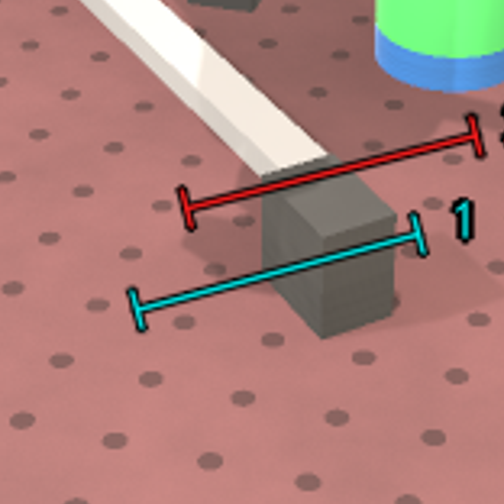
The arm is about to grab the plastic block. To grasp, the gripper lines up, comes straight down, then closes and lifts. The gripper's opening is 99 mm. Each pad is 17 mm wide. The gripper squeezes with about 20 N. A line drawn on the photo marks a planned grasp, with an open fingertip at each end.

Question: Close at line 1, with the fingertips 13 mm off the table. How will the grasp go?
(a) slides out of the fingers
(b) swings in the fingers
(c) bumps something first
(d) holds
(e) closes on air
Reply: d
